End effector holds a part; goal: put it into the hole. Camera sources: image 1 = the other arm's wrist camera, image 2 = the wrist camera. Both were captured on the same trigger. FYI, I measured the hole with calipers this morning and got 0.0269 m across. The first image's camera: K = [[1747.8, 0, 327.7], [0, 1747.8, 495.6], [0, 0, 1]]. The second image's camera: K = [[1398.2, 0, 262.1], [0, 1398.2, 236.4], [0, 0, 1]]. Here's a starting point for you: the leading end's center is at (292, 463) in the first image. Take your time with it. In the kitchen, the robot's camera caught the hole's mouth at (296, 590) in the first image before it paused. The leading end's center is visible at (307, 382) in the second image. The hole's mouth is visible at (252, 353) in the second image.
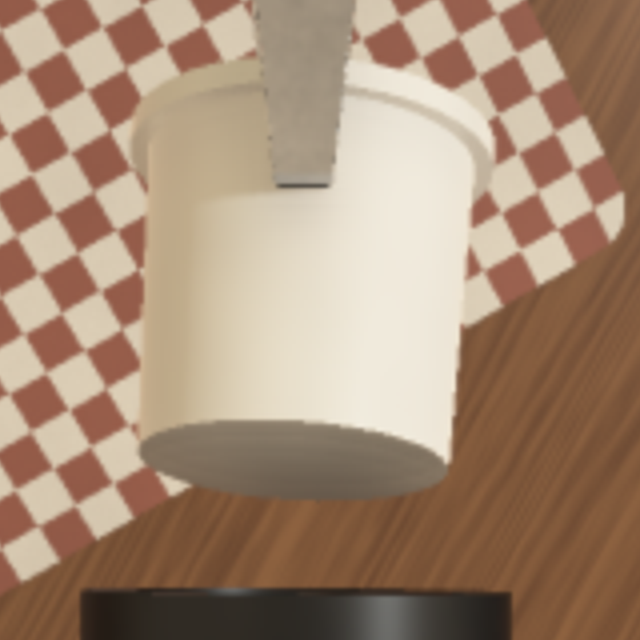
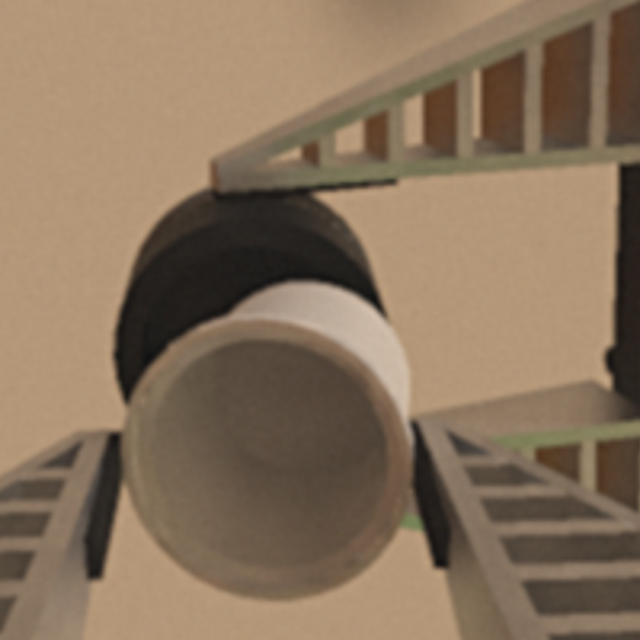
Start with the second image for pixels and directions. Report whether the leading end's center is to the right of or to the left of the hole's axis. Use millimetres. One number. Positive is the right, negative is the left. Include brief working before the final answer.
Leading end at (307, 382), hole at (252, 353)
Gap along the axis ≈ 9.7 mm
Pushed straight in, it lands at (304, 354)
Its miss has a component of 51.6 px to the right
Scale that way ≈ 8.24 px/mm
Offset = 51.6 / 8.24 = 6.3 mm
=> 6.3
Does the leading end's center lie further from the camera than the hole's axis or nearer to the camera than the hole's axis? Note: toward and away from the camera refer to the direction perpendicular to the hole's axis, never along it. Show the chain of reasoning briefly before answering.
The second image: leading end at (307, 382), hole at (252, 353)
The first image: leading end at (292, 463), hole at (296, 590)
Let g be the gap along the axis, d the offset away from the second image's camera, and s the offset to the right in the second image
s ≈ 6.3 mm
In the second image it looks 3.4 mm out along the axis: 0.32 g + 0.94 d - 0.05 s = 3.4
In the first image it looks 9.6 mm out along the axis: 1.0 g - 0.02 s = 9.6
Solving: g = 9.7 mm, d = 0.6 mm
=> Further
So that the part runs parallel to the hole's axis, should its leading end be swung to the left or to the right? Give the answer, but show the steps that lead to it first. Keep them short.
Leading end at (307, 382)
20 mm back along its center line: (275, 441)
If it were straight, that would be at (315, 451)
The difference has a component of 39.4 px to the left
At about 9.92 px/mm, that's 39.4 / 9.92 = 4.0 mm
Its tail end leans asin(4.0 / 20) = 12° that way, so its leading end points to the right
=> Left
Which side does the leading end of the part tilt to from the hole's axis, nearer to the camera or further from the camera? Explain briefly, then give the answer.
Leading end at (307, 382)
20 mm back along its center line: (275, 441)
If it were straight, that would be at (315, 451)
The difference has a component of 10.9 px nearer to the camera
At about 9.25 px/mm, that's 10.9 / 9.25 = 1.2 mm
Its tail end leans asin(1.2 / 20) = 3° that way, so its leading end points further from the camera
=> Further
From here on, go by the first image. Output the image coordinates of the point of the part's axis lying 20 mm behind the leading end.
(308, 217)
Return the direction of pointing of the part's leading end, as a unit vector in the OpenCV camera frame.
[-0.06, 0.97, -0.24]
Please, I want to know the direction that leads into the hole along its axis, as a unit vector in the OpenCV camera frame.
[-0.01, 1.00, -0.04]
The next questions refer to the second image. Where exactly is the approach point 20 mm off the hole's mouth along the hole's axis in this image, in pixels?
(253, 414)
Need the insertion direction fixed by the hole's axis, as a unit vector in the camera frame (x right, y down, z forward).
[-0.01, -0.24, 0.97]
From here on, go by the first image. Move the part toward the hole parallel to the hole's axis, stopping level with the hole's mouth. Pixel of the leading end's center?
(291, 592)
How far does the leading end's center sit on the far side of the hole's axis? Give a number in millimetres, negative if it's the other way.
-6.3
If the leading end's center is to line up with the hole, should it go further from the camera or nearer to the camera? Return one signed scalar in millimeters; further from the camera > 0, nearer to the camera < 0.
6.3
